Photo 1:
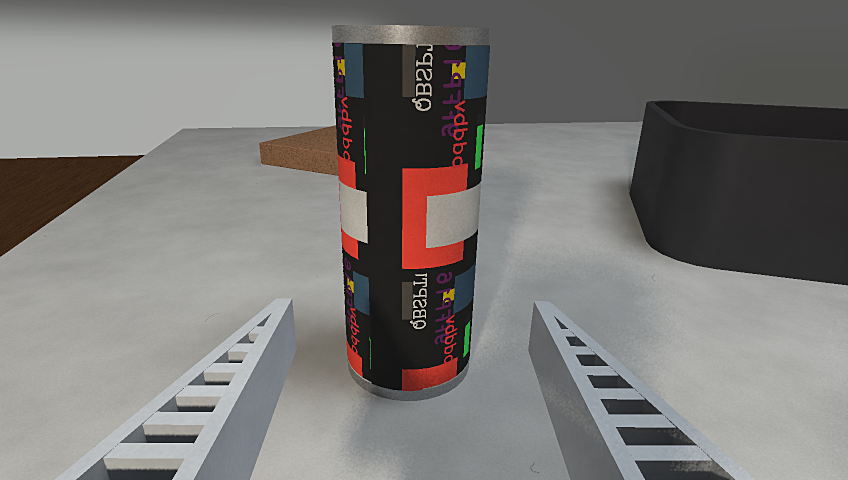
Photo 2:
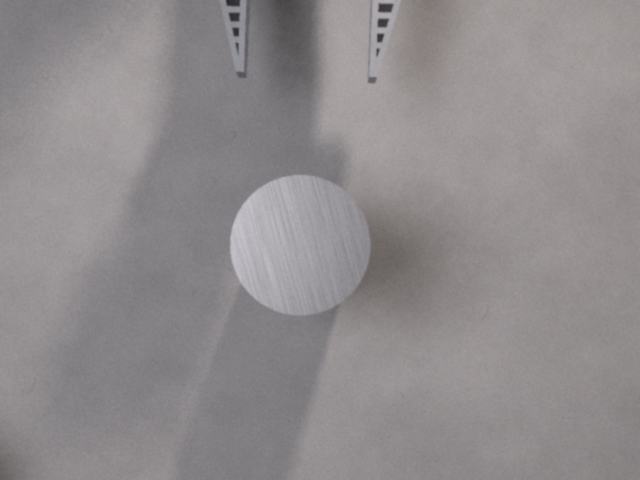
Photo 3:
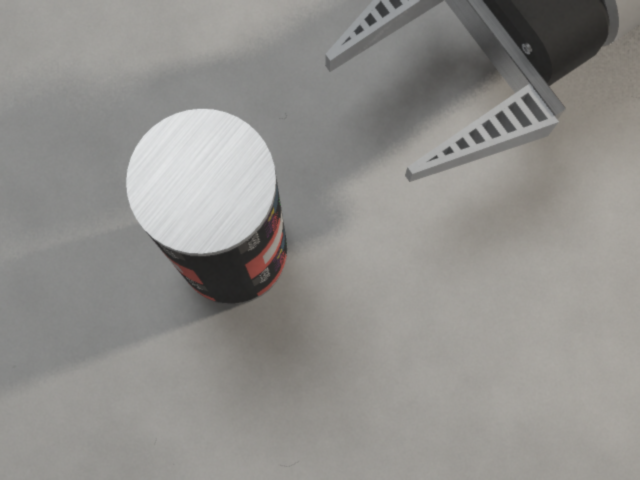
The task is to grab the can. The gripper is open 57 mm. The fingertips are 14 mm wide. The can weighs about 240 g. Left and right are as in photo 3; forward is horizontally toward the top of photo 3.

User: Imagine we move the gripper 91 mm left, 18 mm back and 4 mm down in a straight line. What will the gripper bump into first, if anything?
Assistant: The can
